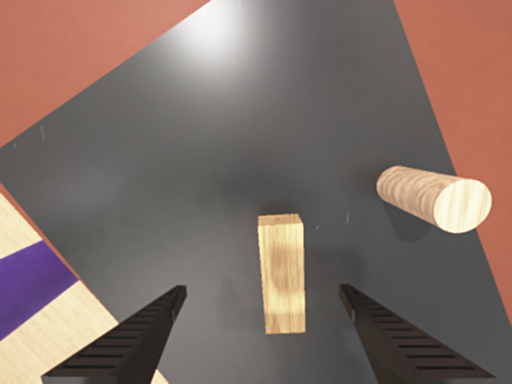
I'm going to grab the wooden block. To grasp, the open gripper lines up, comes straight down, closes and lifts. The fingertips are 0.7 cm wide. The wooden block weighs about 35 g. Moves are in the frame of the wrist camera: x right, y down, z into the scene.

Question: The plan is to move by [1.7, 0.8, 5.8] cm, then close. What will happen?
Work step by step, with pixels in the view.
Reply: Open fingertips: [231, 267] and [332, 266]
Their height above the table: 0.8 cm
Way in: clear.
The fingers overlap it by 1.3 cm from their tips.
Width at the pads: 3.1 cm
Once gripped, the pads press on it head-on.
Weight: about 35 g
Center of mass: [281, 274], 0.5 cm horizontally from the middle of where it's gripped
The pads can hold that.
Answer: It's held firmly, and lifts cleanly.
